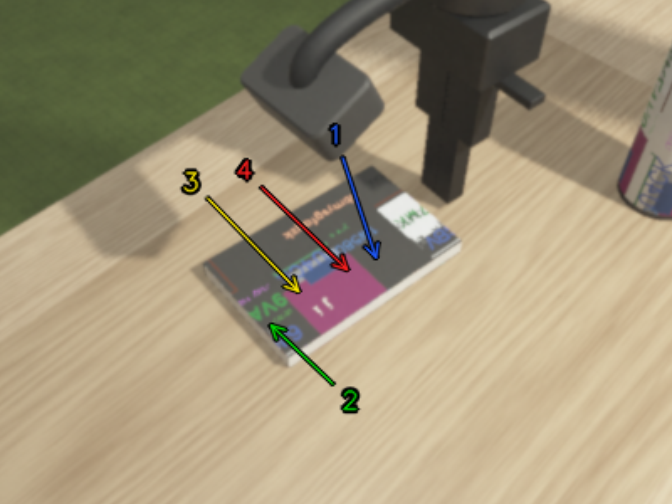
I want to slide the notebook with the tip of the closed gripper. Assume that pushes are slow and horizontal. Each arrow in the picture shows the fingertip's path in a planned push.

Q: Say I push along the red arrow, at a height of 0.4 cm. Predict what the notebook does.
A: It slides along with almost no turn.
